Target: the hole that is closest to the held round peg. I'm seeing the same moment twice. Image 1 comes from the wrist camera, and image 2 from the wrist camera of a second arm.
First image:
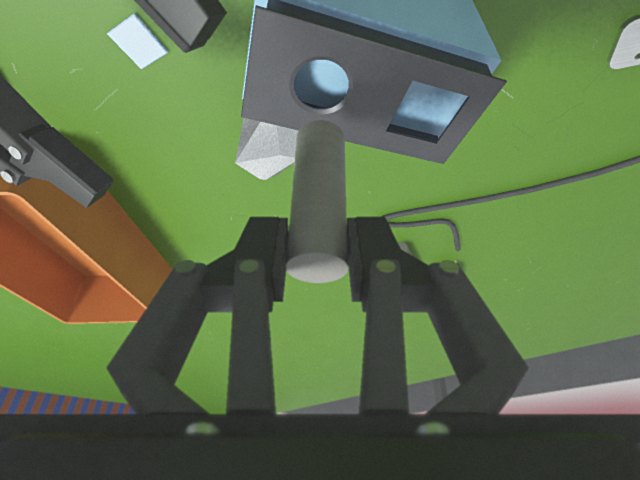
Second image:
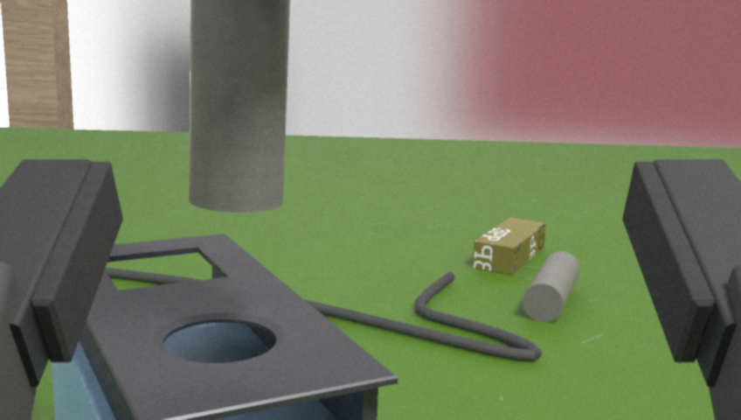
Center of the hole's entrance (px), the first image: (321, 87)
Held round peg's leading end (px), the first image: (320, 139)
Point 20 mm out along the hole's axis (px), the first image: (320, 119)
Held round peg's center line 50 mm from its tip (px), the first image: (317, 259)
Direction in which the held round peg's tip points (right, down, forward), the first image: [0.02, -0.84, 0.55]
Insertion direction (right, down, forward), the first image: [0.01, -0.83, 0.56]
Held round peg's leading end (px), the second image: (236, 200)
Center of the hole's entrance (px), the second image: (220, 336)
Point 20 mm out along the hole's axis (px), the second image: (219, 236)
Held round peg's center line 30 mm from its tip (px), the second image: (239, 39)
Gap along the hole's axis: 26.4 mm
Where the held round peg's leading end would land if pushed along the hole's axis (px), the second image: (236, 331)
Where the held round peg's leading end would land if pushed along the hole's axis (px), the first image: (321, 95)
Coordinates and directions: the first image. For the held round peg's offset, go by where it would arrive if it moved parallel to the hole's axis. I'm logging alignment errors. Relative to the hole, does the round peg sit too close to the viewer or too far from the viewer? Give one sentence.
It sits too far from the viewer.
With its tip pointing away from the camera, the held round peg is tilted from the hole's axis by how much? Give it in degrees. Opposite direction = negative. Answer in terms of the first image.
-1
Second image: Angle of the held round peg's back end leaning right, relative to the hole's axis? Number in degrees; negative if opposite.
1
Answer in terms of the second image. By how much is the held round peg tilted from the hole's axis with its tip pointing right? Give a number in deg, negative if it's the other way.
-1
